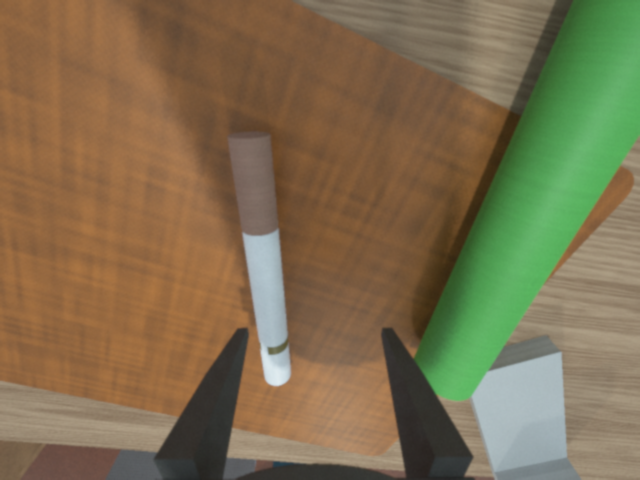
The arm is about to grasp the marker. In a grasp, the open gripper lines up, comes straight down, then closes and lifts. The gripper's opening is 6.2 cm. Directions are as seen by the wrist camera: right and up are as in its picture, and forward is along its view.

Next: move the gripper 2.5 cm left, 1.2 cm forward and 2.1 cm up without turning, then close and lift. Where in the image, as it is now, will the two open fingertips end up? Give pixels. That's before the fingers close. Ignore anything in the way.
(203, 282) and (326, 283)

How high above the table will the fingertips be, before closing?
0.7 cm

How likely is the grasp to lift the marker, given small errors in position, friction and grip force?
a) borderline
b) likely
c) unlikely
b
